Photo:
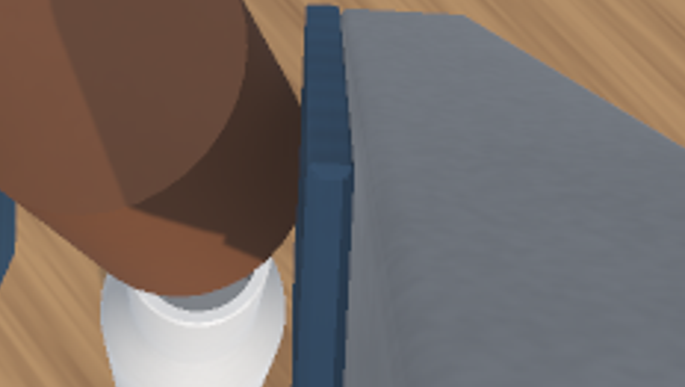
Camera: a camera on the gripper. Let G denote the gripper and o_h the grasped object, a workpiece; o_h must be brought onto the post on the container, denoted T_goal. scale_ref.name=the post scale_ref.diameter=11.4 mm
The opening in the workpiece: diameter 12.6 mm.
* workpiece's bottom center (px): (187, 162)
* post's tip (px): (198, 246)
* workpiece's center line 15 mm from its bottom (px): (119, 83)
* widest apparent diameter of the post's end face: 155 px
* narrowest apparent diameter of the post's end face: 147 px
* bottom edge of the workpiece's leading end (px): (183, 297)
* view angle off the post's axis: 11°
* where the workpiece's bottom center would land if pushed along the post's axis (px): (183, 251)
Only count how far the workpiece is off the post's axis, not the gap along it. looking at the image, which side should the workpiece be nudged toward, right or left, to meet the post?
right
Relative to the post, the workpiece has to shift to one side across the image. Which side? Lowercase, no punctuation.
right
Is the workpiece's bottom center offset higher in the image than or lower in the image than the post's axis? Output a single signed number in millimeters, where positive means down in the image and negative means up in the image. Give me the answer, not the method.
0.4
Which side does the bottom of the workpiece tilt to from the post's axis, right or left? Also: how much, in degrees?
right, 14°
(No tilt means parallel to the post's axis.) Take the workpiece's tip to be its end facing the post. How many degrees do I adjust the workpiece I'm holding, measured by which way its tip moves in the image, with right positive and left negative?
-14°
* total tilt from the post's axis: 14°
